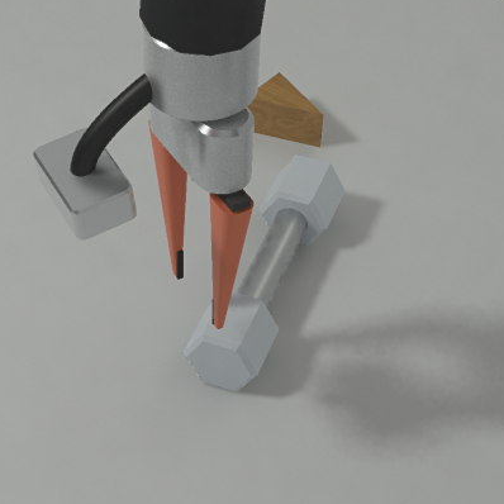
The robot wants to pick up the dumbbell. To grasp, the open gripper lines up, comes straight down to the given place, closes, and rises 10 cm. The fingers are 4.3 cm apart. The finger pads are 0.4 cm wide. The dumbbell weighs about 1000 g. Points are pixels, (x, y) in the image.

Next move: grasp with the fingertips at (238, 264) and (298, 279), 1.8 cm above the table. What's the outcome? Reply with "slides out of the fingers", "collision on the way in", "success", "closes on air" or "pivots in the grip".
success
